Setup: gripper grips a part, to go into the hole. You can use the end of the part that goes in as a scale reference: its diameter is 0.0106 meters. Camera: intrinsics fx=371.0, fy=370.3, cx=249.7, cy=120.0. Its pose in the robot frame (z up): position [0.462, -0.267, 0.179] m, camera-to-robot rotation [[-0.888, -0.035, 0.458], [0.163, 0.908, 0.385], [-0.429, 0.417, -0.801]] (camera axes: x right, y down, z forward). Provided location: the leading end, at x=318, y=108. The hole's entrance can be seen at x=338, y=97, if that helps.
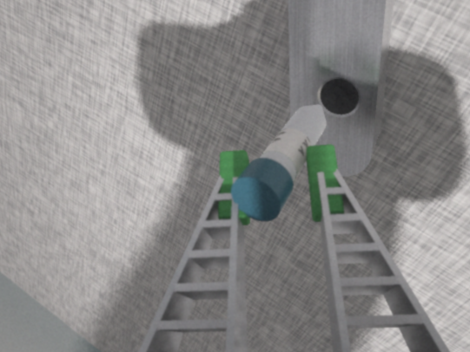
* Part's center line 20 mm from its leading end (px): x=298, y=137
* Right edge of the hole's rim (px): x=358, y=101
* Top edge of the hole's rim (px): x=340, y=79
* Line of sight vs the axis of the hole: 25.6 deg
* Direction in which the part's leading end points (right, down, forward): [0.44, -0.45, 0.78]
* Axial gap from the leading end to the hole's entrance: 0.0095 m
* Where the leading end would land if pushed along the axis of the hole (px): x=326, y=97
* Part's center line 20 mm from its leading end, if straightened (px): x=299, y=134
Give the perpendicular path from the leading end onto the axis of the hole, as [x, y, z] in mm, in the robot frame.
[-4.4, 0.0, 0.0]
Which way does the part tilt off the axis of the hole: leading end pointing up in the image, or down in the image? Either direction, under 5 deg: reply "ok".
ok
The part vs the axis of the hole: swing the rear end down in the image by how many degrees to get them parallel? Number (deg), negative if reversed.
-2.5
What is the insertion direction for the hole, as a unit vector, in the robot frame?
[0.00, 0.00, -1.00]
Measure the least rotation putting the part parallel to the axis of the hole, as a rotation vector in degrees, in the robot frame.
[2, -1, 0]
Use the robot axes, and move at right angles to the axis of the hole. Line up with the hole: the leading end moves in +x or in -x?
-x
